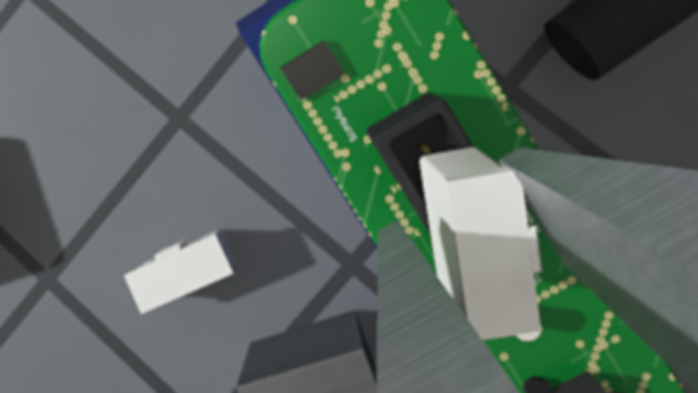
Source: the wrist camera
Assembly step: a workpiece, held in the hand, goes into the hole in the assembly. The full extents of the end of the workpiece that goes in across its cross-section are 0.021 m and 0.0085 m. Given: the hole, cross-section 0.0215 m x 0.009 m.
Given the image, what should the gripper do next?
Roll the workpiece 21° counterclockwise, as seen from its tail end. Move the workpiece 1.3 mm left and 4.7 mm up in the image. Then push it straight in.

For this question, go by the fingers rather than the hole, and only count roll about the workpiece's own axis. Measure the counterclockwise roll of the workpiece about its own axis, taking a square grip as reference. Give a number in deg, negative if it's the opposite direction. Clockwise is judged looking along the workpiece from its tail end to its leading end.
-23

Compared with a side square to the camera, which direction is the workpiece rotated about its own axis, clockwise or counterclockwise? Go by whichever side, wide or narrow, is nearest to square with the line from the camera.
clockwise

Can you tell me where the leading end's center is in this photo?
[457, 217]

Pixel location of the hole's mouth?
[450, 186]

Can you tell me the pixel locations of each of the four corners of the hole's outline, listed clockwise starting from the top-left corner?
[386, 142], [440, 110], [513, 229], [459, 259]

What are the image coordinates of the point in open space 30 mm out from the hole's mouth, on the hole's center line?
[537, 266]

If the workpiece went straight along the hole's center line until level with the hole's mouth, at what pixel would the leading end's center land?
[456, 216]
